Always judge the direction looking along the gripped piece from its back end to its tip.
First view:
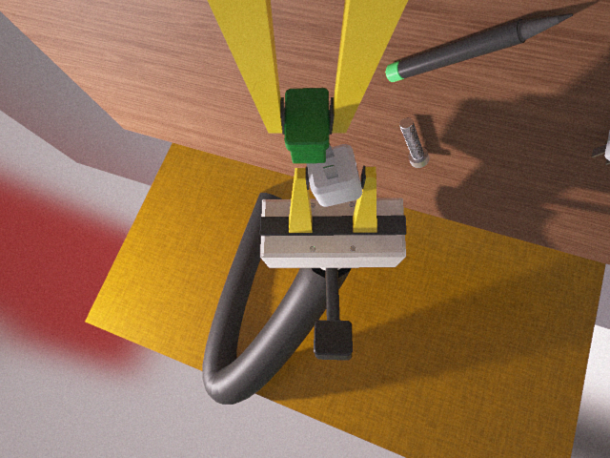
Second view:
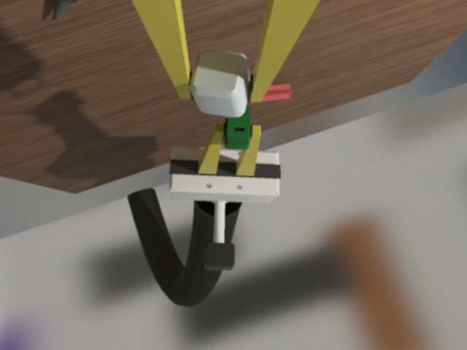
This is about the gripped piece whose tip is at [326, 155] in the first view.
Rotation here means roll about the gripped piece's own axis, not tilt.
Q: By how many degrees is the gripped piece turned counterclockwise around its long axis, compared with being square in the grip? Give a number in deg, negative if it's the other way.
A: -10
